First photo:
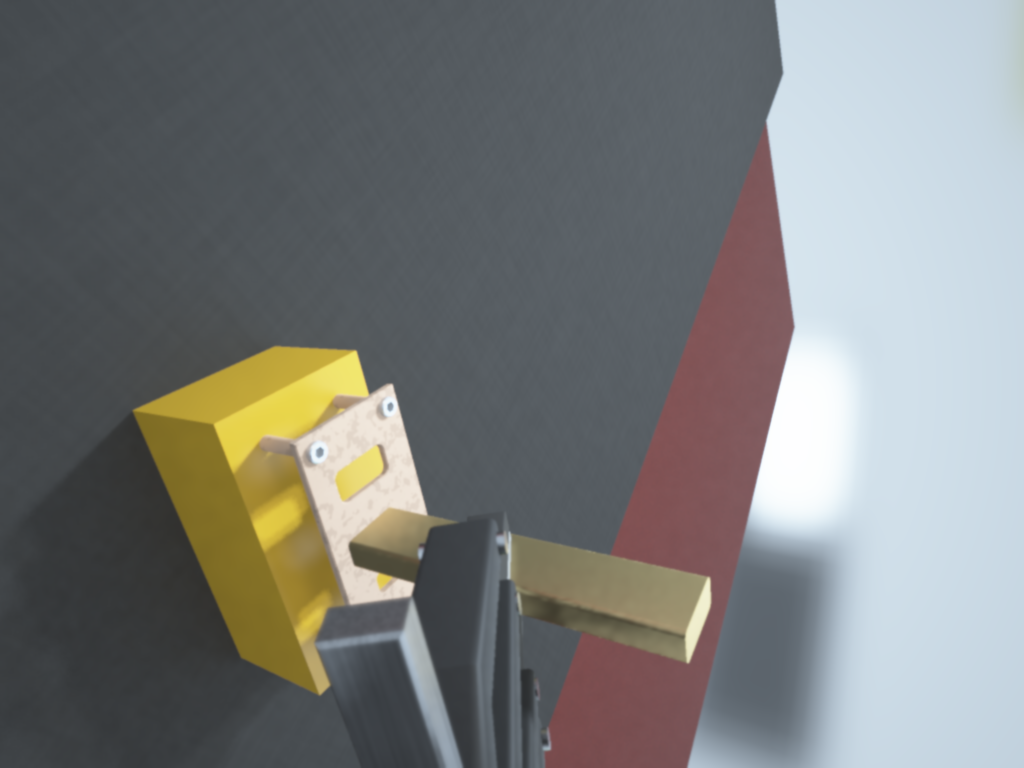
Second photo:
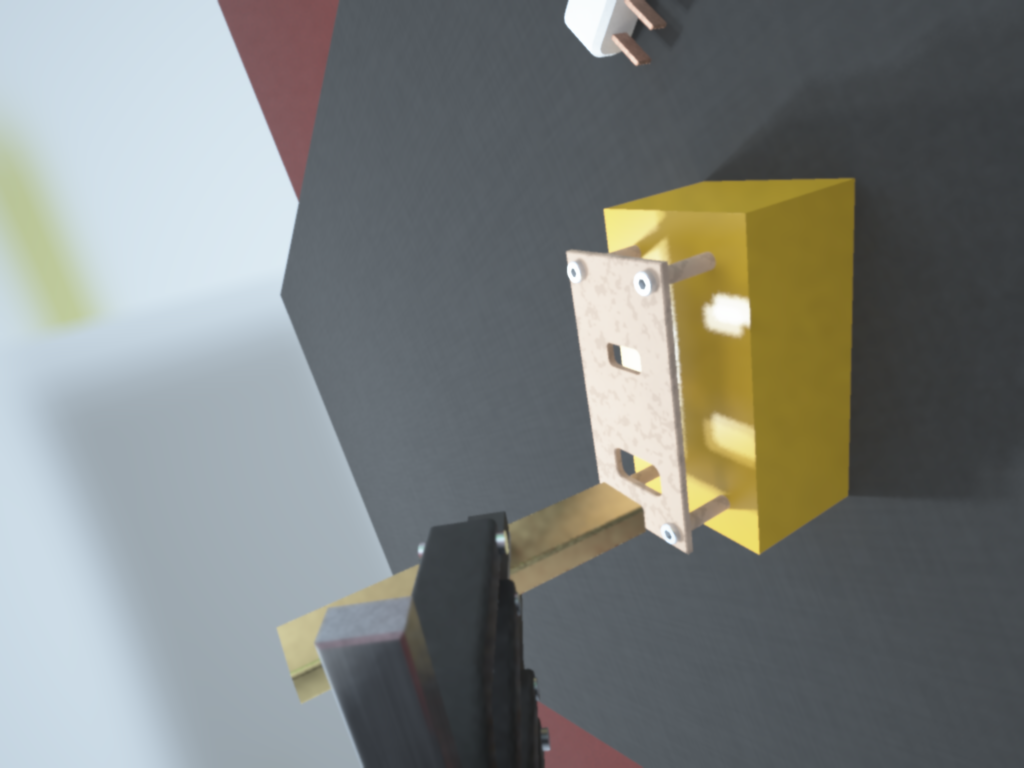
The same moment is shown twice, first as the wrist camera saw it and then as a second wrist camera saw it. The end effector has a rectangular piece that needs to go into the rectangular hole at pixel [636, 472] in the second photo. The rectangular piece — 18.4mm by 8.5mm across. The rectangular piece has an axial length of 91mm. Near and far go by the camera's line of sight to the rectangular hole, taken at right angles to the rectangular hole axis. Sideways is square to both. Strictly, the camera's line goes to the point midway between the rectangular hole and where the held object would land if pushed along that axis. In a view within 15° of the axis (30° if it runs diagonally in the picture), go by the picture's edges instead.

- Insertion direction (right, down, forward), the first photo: [-0.84, -0.06, 0.54]
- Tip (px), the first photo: (373, 536)
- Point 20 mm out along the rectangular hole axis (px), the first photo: (410, 482)
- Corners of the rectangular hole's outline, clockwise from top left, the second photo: (613, 446), (658, 468), (661, 499), (617, 475)
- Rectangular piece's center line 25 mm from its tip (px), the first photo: (445, 554)
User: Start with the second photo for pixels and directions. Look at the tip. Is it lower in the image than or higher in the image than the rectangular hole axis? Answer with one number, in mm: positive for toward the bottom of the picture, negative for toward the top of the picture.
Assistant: 7
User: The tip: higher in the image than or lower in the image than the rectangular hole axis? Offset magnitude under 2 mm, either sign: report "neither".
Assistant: Lower
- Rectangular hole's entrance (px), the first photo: (363, 473)
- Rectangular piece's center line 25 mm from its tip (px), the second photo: (546, 542)
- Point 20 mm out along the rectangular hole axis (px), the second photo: (586, 498)
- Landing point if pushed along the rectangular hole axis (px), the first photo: (324, 522)
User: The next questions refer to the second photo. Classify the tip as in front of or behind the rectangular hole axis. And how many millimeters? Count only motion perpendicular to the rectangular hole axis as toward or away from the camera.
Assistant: 18 mm in front
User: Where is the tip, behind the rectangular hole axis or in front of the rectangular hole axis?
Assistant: In front
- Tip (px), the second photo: (623, 506)
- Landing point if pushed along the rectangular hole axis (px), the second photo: (677, 476)
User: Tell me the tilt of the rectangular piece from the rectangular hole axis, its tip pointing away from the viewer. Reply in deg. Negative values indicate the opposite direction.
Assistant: -1
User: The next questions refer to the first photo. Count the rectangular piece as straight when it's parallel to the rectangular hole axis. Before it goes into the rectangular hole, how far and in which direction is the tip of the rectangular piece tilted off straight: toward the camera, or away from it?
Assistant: 3° toward the camera
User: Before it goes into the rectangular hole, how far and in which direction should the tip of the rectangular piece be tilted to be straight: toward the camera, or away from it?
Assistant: 3° away from the camera
